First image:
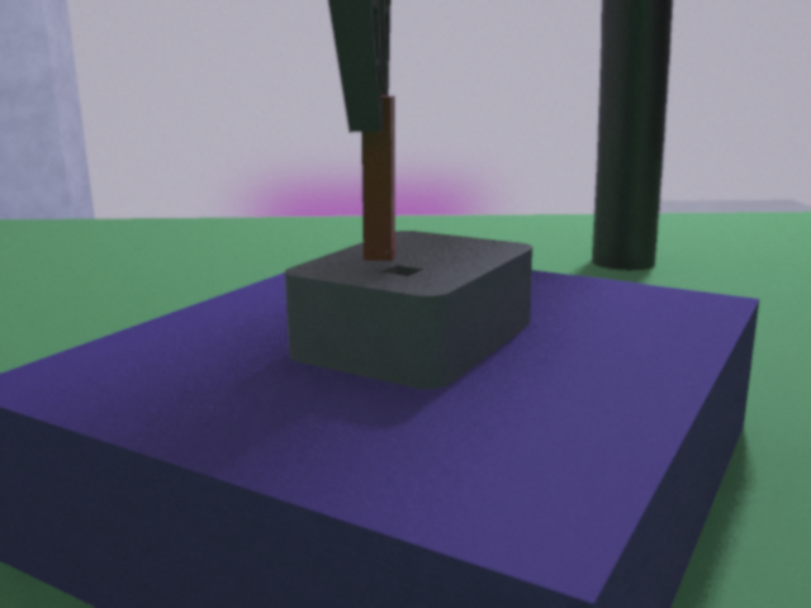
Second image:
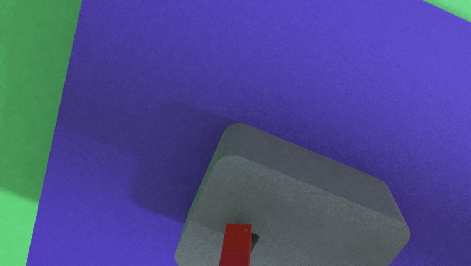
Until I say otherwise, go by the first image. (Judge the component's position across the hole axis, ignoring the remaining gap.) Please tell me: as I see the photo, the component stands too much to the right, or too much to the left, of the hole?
Too much to the left

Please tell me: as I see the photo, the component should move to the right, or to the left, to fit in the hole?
To the right

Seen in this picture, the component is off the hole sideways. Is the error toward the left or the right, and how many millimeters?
Toward the left, 6.1 mm
